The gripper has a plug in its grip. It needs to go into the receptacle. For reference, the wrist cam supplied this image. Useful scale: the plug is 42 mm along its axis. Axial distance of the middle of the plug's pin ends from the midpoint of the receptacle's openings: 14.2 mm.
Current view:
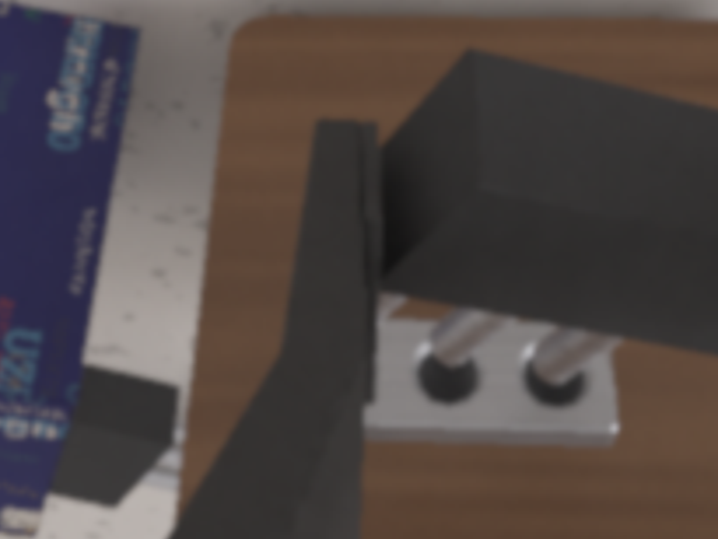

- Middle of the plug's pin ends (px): (449, 343)
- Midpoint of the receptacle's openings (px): (447, 371)
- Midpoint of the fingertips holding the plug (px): (599, 214)
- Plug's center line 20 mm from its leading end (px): (543, 265)
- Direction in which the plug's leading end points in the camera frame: [-0.38, 0.58, 0.72]
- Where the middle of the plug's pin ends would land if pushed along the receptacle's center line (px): (446, 405)
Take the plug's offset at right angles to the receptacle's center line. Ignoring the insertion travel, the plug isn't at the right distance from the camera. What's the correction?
Move it farther from the camera.
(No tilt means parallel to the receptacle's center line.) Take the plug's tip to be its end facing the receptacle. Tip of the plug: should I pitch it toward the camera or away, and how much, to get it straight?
Toward, 3°
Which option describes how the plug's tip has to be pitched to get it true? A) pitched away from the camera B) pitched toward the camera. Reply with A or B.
B
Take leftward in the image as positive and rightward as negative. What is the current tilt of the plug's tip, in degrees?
25°
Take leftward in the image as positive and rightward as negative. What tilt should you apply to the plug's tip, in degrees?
-25°
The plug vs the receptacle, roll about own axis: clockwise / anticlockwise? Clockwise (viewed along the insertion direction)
Anticlockwise
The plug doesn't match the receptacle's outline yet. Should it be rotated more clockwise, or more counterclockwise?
It should be rotated more clockwise.
